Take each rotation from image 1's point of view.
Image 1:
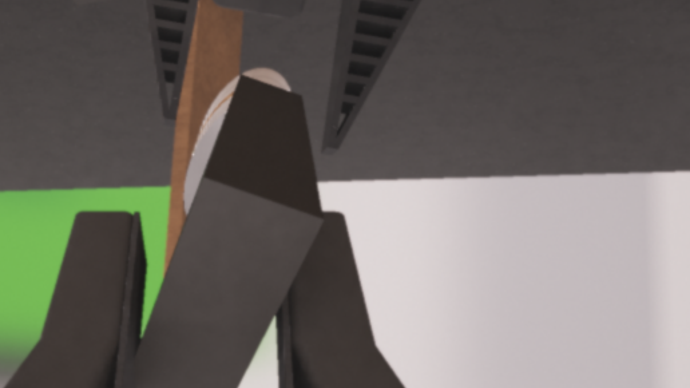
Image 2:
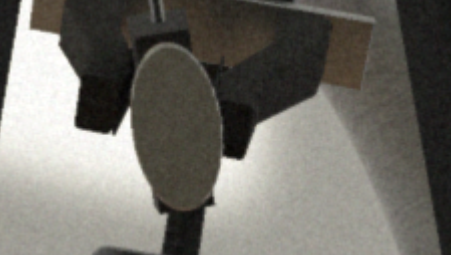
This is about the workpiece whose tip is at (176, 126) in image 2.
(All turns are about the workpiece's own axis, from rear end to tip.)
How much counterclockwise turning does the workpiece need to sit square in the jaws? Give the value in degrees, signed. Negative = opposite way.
19
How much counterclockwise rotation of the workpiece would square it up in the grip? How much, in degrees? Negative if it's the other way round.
19
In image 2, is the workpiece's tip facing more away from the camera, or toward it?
toward
